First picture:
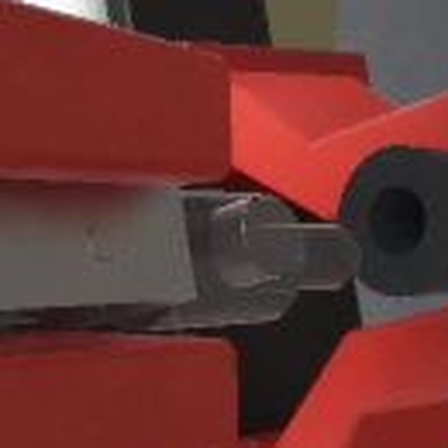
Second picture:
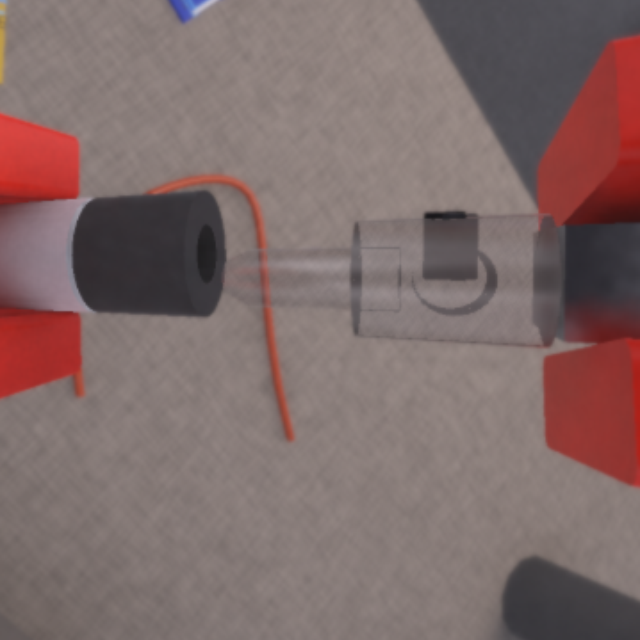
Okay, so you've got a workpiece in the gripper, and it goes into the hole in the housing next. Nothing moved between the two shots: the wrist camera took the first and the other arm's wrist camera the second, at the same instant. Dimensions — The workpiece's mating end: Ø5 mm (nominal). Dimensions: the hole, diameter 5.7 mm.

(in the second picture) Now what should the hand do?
Shift the workpiece 0.2 cm toward the top of the picture and 0.3 cm away from the viewer. Then guide it straight in.
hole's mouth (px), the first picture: [396, 221]
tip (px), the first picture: [348, 256]
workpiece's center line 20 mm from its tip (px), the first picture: [157, 259]
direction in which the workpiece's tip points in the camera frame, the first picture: [0.67, -0.03, 0.74]
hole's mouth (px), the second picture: [207, 254]
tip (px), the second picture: [227, 277]
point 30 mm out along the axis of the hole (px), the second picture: [627, 249]
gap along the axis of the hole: 0.3 cm
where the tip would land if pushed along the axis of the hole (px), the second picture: [195, 277]
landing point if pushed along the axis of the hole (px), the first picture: [370, 255]
